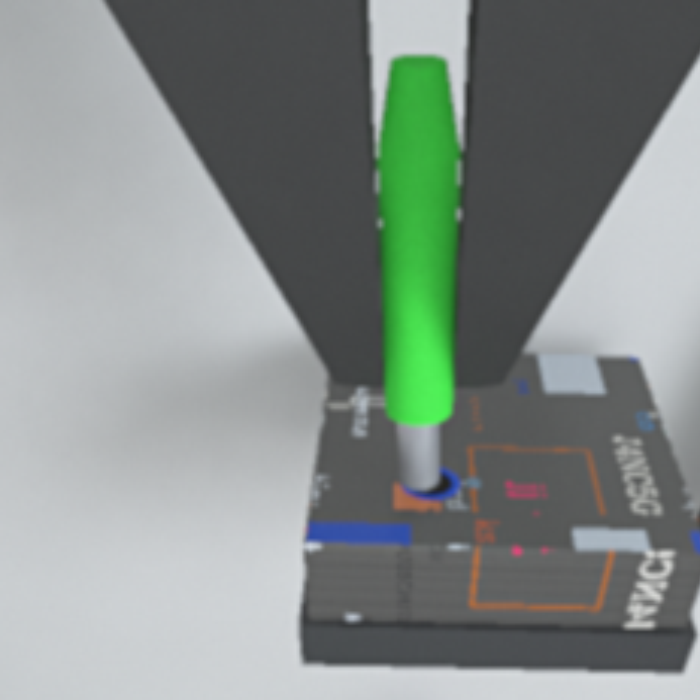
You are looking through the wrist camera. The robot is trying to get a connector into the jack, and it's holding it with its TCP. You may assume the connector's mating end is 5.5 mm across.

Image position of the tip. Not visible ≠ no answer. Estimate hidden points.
[418, 483]

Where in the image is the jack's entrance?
[430, 483]

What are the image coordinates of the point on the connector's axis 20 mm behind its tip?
[418, 337]

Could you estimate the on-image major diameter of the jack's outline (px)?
44

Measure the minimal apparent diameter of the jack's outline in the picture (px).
25

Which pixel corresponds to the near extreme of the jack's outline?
[430, 495]

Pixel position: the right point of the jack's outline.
[453, 484]

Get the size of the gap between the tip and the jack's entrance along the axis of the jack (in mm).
1.2

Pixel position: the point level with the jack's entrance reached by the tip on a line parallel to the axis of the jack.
[418, 491]

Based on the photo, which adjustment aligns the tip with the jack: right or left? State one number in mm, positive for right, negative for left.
1.7

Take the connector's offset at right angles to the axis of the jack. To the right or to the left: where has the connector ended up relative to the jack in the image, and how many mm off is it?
To the left, 1.7 mm

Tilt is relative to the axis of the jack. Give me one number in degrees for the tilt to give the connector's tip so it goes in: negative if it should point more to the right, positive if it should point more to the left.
+1.9°

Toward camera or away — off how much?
2.1 mm toward the camera.

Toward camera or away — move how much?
2.1 mm away from the camera.
